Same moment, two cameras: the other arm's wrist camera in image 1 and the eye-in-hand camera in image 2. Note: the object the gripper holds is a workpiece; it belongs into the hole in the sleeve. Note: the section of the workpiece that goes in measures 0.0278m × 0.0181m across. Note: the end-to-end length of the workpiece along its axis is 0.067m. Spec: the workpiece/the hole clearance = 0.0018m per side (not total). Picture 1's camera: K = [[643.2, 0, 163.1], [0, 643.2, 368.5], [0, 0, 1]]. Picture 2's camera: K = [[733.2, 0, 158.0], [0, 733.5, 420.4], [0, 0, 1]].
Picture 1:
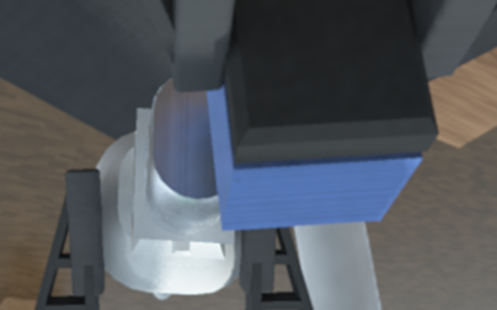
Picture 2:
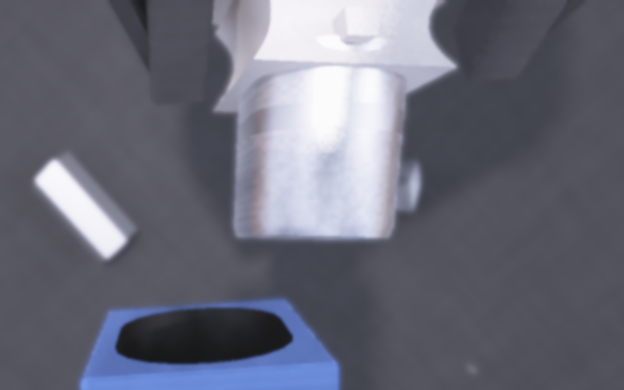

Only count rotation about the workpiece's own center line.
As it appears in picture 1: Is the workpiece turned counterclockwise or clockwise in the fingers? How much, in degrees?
3 degrees clockwise
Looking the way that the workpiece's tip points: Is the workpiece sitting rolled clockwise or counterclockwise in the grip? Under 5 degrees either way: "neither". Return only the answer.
neither
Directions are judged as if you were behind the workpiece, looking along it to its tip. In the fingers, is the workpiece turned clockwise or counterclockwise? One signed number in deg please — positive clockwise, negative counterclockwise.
-3
